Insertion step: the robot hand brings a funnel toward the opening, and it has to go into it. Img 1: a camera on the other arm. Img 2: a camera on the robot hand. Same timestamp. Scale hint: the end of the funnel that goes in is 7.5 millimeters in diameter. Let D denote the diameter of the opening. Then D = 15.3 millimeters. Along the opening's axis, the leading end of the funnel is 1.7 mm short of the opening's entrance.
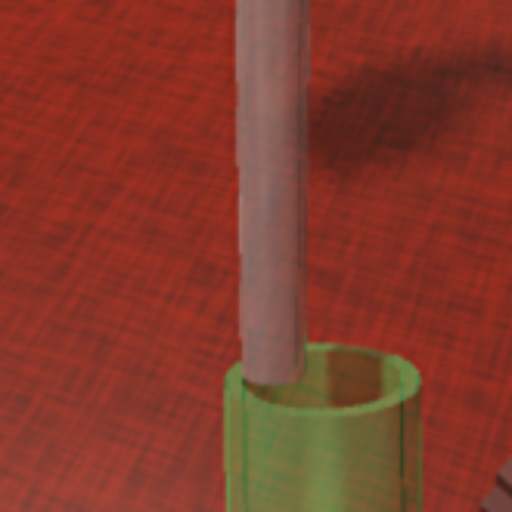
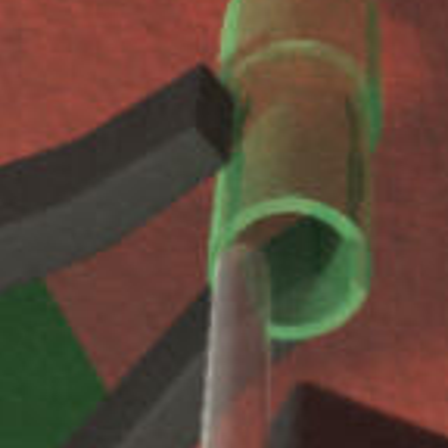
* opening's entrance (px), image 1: (322, 377)
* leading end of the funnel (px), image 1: (274, 373)
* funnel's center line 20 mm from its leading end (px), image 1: (273, 158)
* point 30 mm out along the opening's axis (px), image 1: (317, 66)
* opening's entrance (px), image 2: (289, 270)
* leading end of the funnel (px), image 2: (242, 267)
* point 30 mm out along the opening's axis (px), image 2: (280, 434)
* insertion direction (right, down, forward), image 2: [0.08, -0.72, 0.69]
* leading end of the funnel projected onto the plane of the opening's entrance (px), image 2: (242, 259)
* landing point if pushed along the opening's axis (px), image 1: (274, 391)

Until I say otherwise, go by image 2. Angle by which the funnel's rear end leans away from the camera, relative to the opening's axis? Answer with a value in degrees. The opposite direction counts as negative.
-1

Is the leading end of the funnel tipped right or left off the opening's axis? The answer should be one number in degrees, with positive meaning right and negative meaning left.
-2

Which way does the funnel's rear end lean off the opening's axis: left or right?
right

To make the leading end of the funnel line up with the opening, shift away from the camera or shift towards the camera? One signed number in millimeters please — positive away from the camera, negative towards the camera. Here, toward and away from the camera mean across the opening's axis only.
1.2

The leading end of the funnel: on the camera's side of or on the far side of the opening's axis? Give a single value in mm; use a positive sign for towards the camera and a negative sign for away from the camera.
1.2
